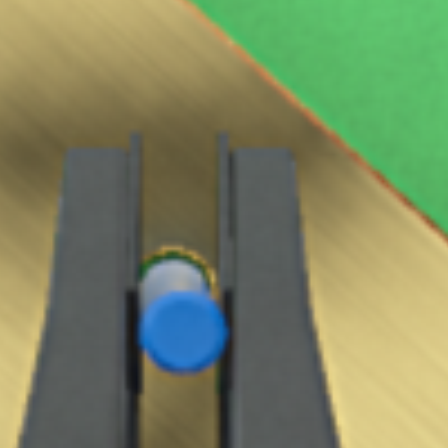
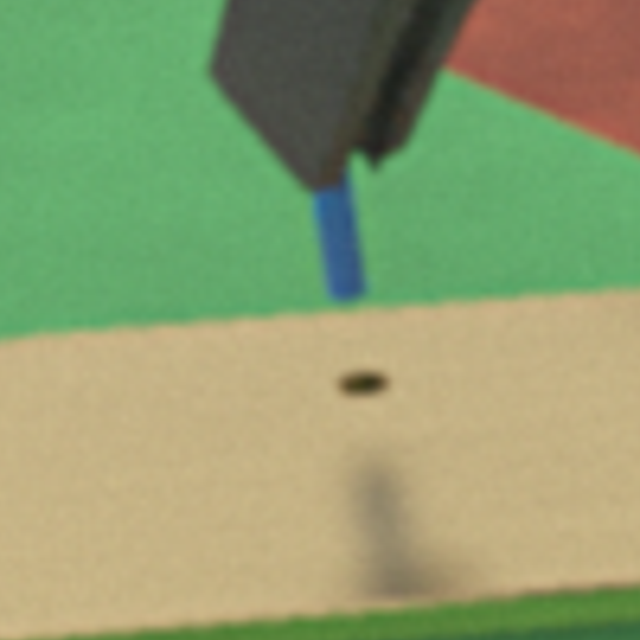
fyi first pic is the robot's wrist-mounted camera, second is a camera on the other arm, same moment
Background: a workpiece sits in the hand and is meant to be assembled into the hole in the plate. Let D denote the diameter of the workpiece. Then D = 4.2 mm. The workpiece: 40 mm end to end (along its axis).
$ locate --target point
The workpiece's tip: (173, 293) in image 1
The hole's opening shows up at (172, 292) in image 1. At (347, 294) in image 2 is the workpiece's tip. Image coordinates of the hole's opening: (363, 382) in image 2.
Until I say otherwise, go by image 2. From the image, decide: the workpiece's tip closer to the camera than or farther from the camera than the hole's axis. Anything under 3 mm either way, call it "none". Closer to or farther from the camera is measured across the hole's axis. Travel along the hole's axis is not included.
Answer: none
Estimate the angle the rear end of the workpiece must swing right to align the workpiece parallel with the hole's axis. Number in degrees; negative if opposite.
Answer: 0
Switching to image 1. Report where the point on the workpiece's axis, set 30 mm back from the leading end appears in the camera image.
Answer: (180, 321)
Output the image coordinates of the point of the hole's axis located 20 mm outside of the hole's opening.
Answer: (174, 308)
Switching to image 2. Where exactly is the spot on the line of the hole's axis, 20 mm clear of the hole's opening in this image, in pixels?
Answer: (336, 206)
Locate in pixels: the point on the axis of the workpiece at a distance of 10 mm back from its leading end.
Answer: (334, 204)
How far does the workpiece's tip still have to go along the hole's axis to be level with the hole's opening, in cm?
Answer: 1.00 cm
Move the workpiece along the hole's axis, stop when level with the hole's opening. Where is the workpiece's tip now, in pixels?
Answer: (361, 381)
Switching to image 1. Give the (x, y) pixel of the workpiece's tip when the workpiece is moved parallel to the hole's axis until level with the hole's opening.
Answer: (172, 286)
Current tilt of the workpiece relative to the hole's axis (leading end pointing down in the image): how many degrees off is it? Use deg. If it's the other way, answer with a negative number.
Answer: 0
